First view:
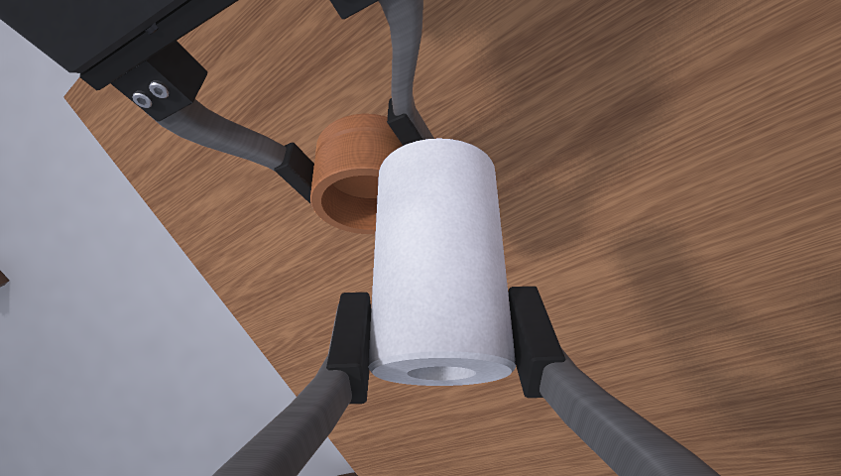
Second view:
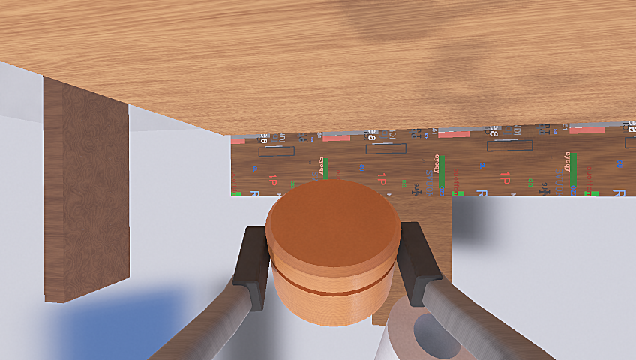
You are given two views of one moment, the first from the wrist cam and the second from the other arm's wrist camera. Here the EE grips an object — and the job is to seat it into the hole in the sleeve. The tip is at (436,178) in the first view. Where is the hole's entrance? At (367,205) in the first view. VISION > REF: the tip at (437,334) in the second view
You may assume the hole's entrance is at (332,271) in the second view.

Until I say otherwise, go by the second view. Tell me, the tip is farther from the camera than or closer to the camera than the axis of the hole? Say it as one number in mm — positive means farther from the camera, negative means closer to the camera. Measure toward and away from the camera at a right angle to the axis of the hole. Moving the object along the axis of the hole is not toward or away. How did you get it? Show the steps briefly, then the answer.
The second view: tip at (437,334), hole at (332,271)
The first view: tip at (436,178), hole at (367,205)
Let g be the gap along the axis, d the offset away from the second view's camera, and s the offset to the right in the second view
s ≈ 40.1 mm
In the second view it looks 20.8 mm out along the axis: 0.6 g - 0.77 d + 0.22 s = 20.8
In the first view it looks -8.9 mm out along the axis: 0.81 g + 0.35 d - 0.47 s = -8.9
Solving: g = 14.2 mm, d = -4.5 mm
=> -4.5
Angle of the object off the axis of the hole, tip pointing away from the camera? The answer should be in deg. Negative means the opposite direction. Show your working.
Tip at (437,334)
10 mm back along its center line: (430,347)
If it were straight, that would be at (431,348)
The difference has a component of 0.2 px farther from the camera
At about 2.6 px/mm, that's 0.2 / 2.6 = 0.1 mm
Its tail end leans asin(0.1 / 10) = 1° that way, so its tip points closer to the camera
=> -1
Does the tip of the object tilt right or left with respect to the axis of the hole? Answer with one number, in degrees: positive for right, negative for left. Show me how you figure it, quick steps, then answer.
Tip at (437,334)
10 mm back along its center line: (430,347)
If it were straight, that would be at (431,348)
The difference has a component of 1.6 px left
At about 2.93 px/mm, that's 1.6 / 2.93 = 0.5 mm
Its tail end leans asin(0.5 / 10) = 3° that way, so its tip points right
=> 3
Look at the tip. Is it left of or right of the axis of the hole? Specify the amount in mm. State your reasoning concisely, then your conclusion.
Tip at (437,334), hole at (332,271)
Gap along the axis ≈ 14.3 mm
Pushed straight in, it lands at (446,313)
Its miss has a component of 119.8 px right
Scale that way ≈ 2.99 px/mm
Offset = 119.8 / 2.99 = 40.1 mm
=> 40.1 mm right
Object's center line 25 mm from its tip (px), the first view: (438,252)
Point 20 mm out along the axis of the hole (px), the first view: (366,250)
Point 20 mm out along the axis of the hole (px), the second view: (331,301)
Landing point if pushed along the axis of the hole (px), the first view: (434,143)
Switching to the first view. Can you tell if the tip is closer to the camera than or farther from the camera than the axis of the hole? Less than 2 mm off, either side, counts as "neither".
Closer
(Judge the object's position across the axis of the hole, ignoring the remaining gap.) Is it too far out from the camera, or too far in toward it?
Too far in toward the camera, 33.0 mm.
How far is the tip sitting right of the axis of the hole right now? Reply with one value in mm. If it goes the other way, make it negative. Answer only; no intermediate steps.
23.3
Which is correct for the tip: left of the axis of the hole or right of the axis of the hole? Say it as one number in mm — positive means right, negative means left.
23.3
